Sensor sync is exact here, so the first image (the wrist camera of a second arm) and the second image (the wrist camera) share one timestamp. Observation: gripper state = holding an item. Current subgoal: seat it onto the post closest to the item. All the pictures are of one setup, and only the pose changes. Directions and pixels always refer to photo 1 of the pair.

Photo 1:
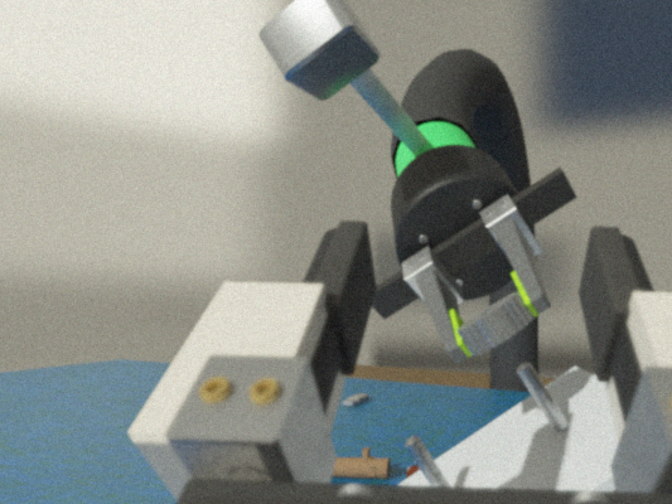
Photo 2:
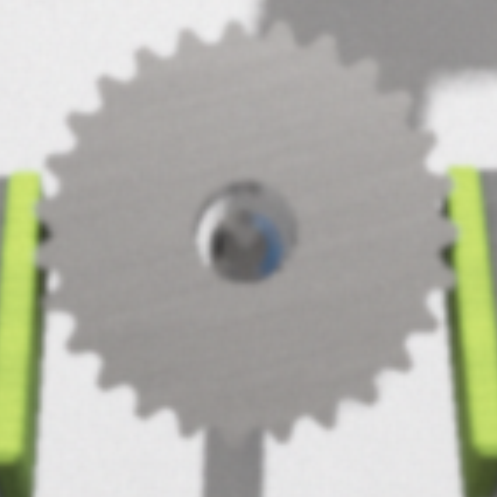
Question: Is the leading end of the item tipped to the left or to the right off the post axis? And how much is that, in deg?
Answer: 0.2° right

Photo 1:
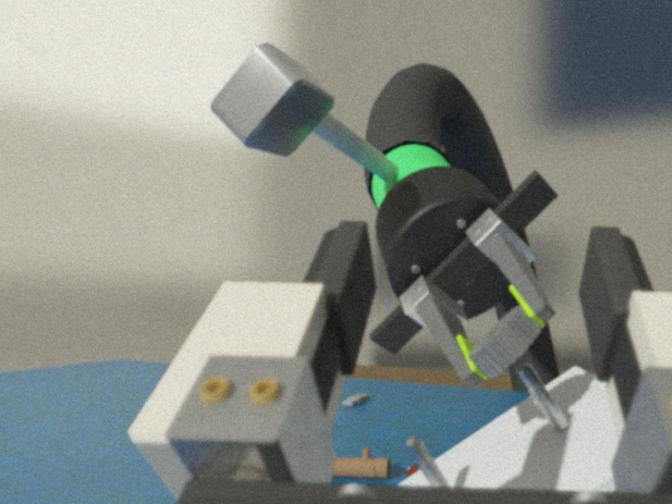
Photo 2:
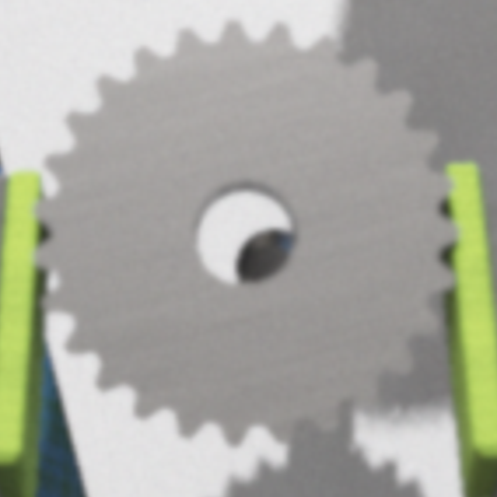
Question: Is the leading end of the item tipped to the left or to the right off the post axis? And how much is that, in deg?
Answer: 12.0° right

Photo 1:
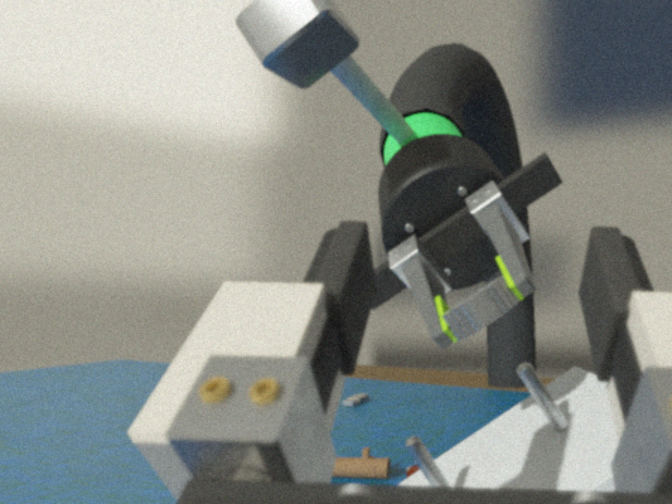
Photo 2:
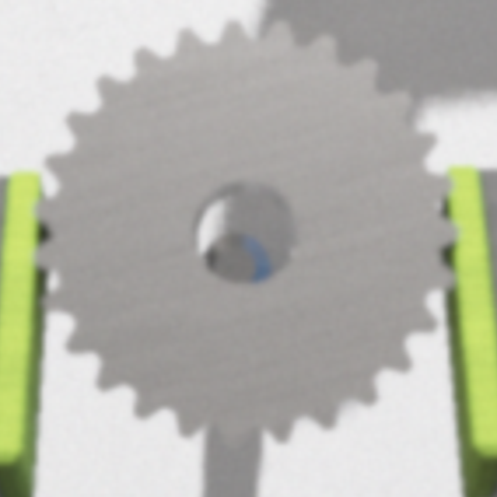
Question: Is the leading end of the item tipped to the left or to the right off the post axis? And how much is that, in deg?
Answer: 1.1° right

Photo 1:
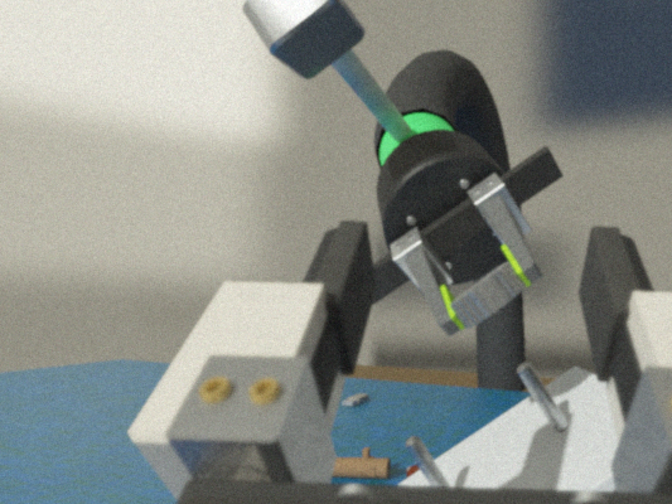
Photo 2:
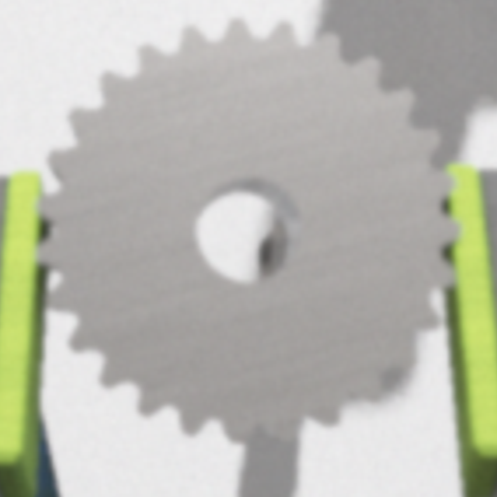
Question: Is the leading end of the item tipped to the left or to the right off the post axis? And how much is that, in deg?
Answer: 4.5° right

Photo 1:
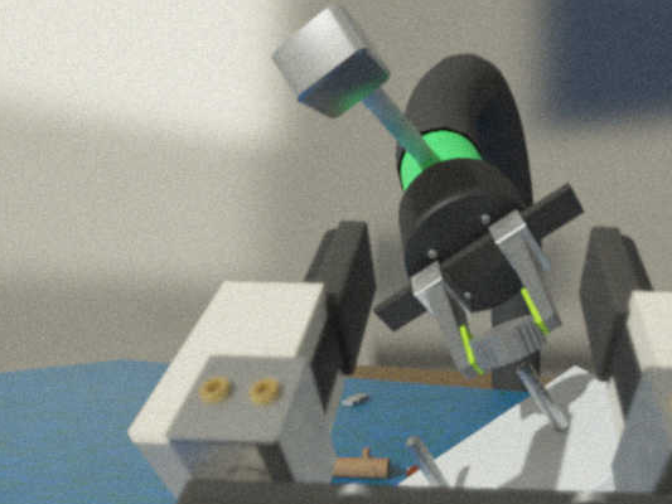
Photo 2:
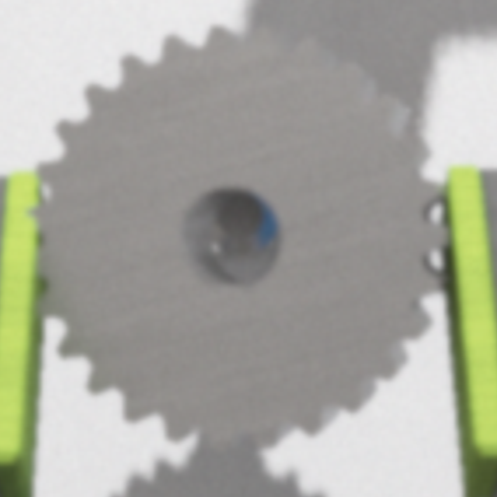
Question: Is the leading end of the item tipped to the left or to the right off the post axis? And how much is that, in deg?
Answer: 9.9° left

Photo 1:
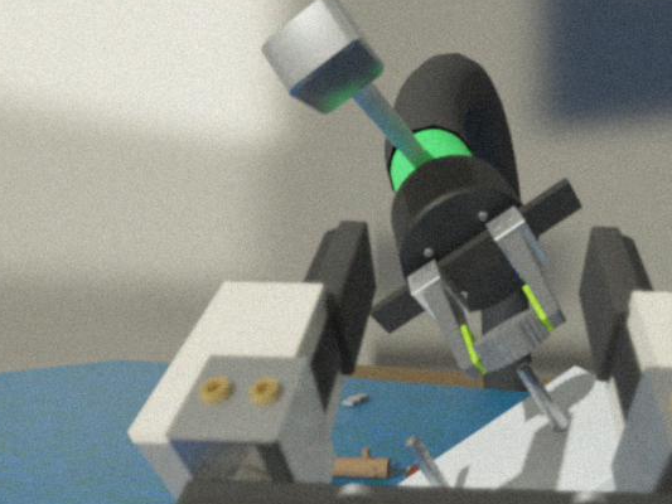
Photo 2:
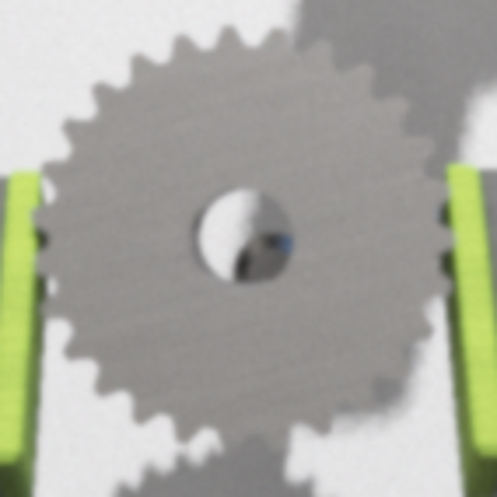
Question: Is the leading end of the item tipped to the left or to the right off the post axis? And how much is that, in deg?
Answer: 1.4° left
